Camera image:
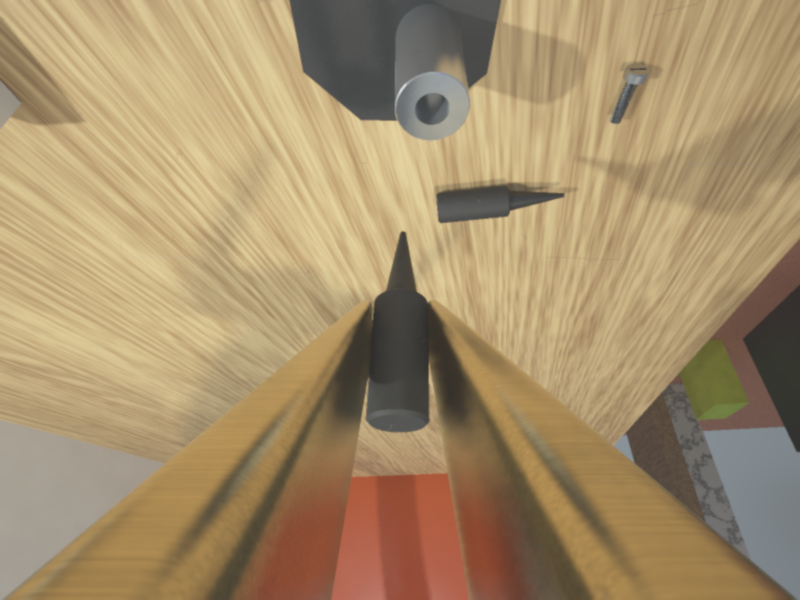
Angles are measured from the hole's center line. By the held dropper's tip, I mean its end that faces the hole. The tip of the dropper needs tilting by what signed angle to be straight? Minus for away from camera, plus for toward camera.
+3°
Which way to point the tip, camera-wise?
Toward the camera.
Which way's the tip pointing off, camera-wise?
Away from the camera.
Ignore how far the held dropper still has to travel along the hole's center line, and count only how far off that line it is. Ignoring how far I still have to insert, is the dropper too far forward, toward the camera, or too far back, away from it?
It's too far back.
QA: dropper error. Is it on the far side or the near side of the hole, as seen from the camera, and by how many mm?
Far side, 27.4 mm
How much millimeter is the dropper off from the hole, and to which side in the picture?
11.3 mm to the left
